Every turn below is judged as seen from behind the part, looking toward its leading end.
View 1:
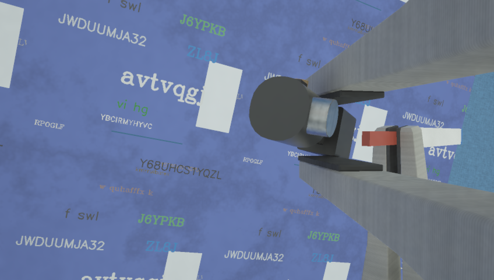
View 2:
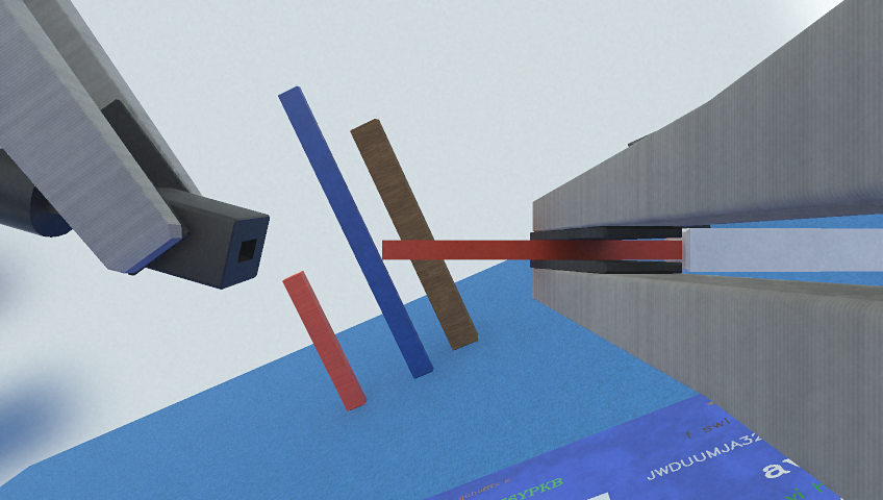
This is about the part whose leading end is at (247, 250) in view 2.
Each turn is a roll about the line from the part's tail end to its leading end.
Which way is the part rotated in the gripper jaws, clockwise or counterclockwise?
clockwise

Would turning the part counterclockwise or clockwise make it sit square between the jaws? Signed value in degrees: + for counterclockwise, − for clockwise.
8
